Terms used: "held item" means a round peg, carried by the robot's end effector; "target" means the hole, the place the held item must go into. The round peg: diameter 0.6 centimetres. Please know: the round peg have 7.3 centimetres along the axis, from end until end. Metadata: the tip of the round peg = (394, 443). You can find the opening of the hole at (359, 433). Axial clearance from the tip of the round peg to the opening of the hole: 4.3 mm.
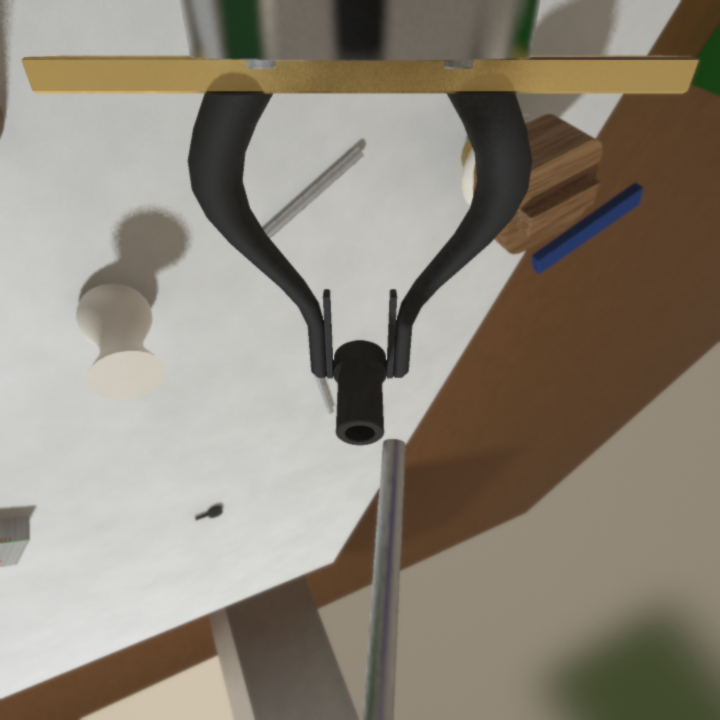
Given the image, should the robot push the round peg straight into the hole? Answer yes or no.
No. Swing the round peg's tail end 6° right and 6° closer to the camera, pivoting on its leading end. Shift the round peg 0.91 cm left and 0.19 cm farther from the camera. Then guide it straight in.
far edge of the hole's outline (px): (360, 441)
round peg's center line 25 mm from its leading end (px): (388, 543)
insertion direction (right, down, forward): [0.00, -0.76, 0.65]
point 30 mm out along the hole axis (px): (359, 547)
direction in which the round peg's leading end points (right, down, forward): [0.10, -0.82, 0.56]
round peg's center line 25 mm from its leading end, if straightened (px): (399, 541)
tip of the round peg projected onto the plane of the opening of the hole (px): (393, 429)
